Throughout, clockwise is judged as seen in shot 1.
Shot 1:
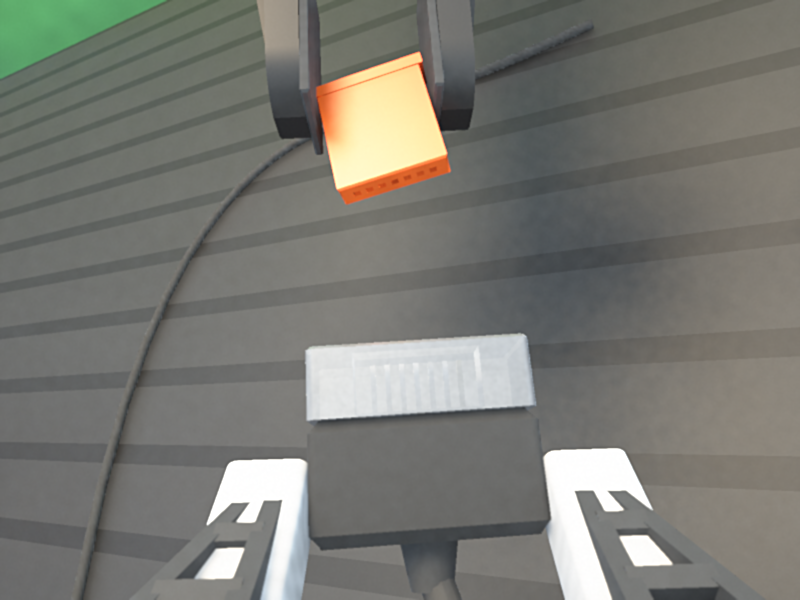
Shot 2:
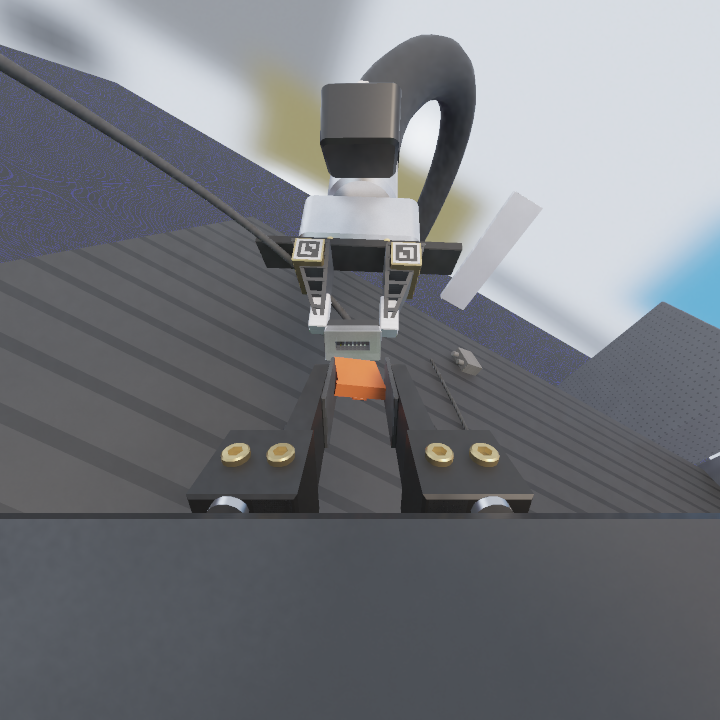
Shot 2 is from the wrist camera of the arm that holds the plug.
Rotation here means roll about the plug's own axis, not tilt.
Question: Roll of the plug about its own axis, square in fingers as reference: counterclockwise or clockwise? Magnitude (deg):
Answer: 12 degrees counterclockwise
